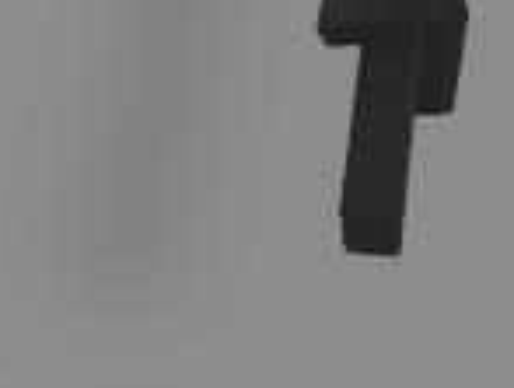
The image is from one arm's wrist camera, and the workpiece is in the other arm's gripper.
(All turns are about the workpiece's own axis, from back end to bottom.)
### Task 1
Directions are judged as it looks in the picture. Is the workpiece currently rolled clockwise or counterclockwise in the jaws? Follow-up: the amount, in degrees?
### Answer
16.5° clockwise

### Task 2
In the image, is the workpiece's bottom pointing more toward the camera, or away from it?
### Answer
toward
